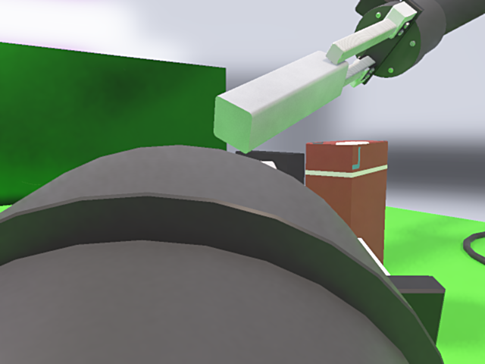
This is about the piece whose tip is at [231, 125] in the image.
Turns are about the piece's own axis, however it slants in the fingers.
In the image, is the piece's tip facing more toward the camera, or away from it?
toward
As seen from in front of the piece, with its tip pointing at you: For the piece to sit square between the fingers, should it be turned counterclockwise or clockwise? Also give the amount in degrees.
19.8° clockwise
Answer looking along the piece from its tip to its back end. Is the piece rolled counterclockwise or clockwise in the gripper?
counterclockwise
